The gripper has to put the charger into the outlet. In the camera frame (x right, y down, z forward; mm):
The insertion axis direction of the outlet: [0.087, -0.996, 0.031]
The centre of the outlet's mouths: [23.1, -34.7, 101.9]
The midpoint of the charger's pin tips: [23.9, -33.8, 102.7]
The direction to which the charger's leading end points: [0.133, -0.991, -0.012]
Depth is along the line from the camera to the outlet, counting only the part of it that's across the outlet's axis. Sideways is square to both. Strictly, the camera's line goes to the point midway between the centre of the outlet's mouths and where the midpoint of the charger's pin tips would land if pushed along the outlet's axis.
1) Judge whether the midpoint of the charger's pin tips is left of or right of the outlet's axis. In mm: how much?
0.7 mm right
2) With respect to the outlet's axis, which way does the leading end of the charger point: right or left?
Right
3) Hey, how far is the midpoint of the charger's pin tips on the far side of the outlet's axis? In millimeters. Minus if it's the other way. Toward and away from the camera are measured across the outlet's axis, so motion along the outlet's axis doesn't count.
0.9
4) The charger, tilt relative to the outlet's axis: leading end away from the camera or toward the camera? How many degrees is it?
2° toward
